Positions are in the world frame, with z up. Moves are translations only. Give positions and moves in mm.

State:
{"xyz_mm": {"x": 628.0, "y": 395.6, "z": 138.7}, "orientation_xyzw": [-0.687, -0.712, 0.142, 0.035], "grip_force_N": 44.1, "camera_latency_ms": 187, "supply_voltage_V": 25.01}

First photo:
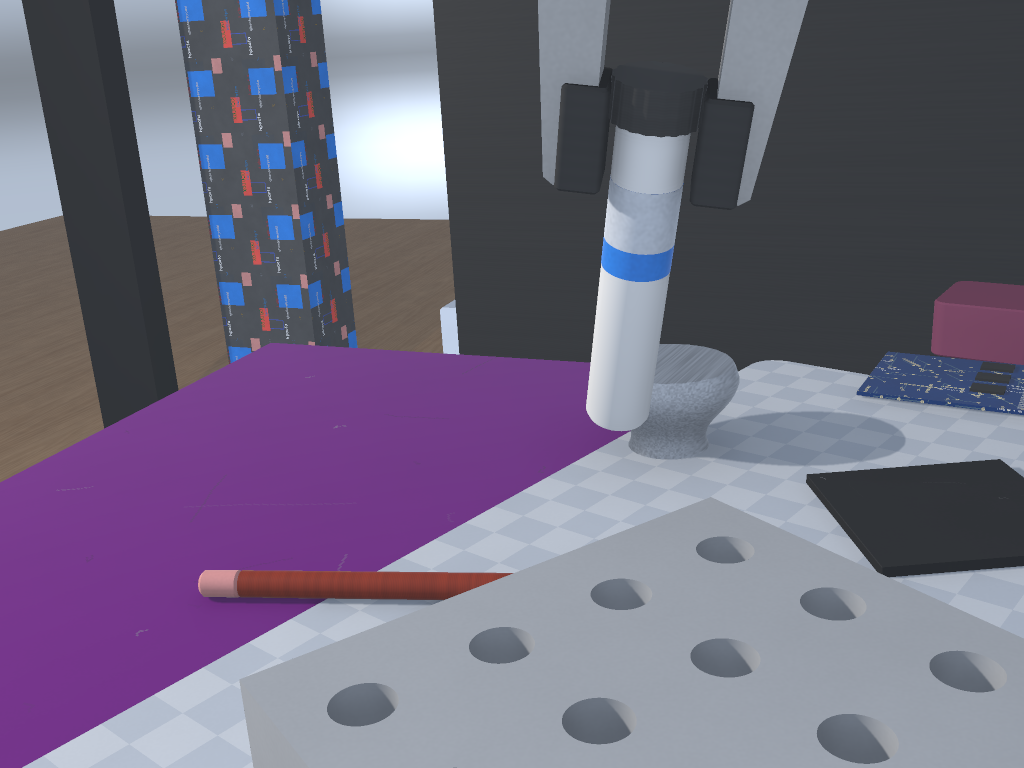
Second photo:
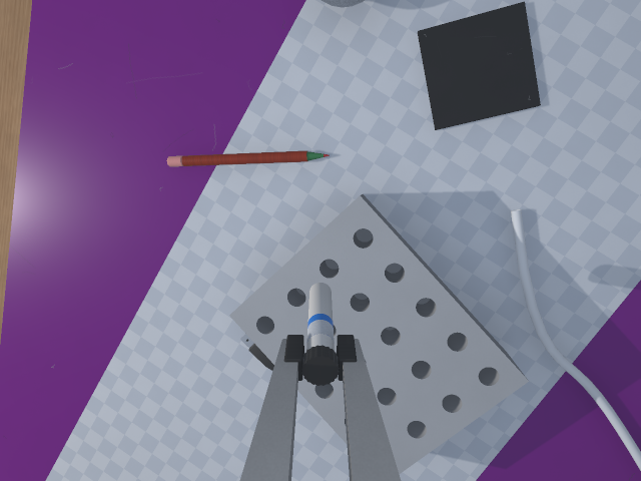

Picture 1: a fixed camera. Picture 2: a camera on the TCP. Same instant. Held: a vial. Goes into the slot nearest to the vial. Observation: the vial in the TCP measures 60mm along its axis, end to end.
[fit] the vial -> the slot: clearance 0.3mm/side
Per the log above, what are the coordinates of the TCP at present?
{"x": 628.0, "y": 395.6, "z": 138.7}

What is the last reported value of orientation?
[-0.687, -0.712, 0.142, 0.035]

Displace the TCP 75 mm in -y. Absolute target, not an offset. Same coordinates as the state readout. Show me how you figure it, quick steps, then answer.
Now at {"x": 628.0, "y": 395.6, "z": 138.7}
Move by {"x": 0.0, "y": -75.0, "z": 0.0}
x: 628.0 + 0.0 = 628.0
y: 395.6 - 75.0 = 320.6
z: 138.7 + 0.0 = 138.7
=> {"x": 628.0, "y": 320.6, "z": 138.7}
